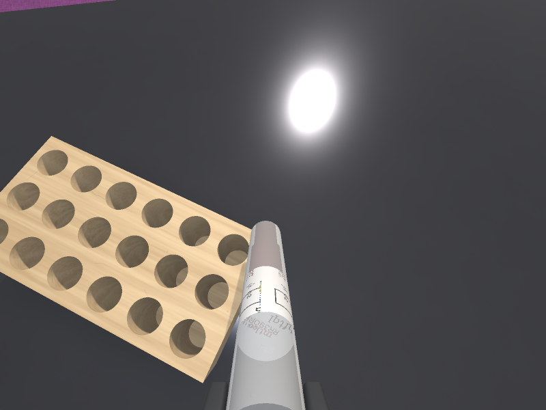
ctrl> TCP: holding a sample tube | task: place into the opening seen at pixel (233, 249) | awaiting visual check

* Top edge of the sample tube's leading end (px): (265, 221)
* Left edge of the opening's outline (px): (217, 249)
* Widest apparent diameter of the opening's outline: 32 px
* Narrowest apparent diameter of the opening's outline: 31 px
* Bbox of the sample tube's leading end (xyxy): [252, 221, 278, 246]
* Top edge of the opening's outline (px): (234, 233)
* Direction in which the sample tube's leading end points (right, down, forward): [0.00, -0.26, 0.96]
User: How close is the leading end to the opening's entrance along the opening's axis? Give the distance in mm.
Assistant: Unclear when looking along the axis: probably 5 to 26 mm. A side view would settle it.
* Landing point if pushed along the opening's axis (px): (264, 239)
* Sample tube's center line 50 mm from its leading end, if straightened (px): (270, 207)
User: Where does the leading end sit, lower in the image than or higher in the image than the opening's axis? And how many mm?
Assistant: Higher, 7 mm
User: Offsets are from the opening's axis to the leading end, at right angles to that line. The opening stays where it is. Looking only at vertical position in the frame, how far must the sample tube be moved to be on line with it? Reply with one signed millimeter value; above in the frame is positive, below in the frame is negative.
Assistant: -7 mm
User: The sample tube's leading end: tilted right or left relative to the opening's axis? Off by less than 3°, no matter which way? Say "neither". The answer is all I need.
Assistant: neither
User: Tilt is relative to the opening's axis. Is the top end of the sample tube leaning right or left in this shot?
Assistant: Left.
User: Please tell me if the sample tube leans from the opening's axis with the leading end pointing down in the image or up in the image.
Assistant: Up
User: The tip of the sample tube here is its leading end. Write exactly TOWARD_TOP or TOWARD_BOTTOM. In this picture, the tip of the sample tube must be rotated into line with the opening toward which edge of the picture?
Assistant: TOWARD_BOTTOM
